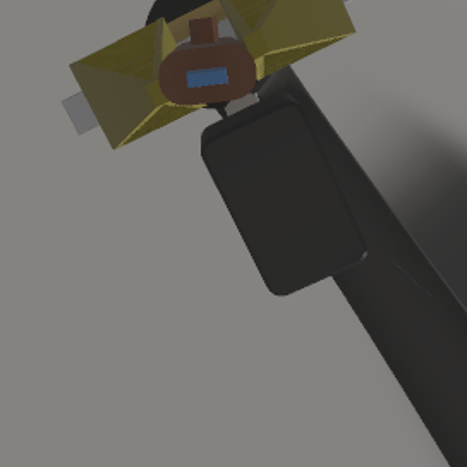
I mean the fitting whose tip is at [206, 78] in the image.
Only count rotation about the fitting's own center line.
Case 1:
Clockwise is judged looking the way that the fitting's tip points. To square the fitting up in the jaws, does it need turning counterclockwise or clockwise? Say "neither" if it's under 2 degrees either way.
Clockwise
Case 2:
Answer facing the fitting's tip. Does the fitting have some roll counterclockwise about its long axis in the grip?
No
